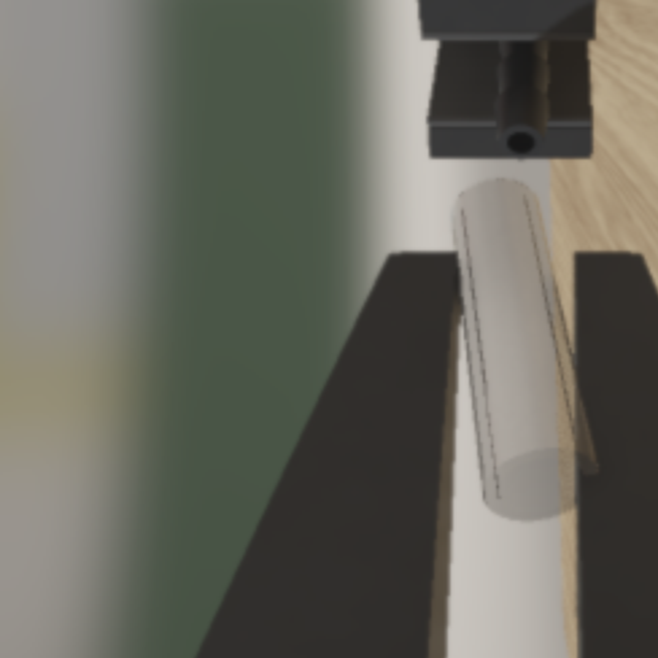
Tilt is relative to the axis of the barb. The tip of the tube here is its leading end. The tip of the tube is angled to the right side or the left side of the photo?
It is angled to the left side.

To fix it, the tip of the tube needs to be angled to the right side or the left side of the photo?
It needs to be angled to the right side.

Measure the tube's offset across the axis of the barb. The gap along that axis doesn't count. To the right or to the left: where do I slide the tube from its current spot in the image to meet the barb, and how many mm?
To the right, 2.5 mm

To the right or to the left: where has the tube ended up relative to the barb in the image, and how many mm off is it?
To the left, 2.5 mm

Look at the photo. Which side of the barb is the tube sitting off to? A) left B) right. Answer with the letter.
A
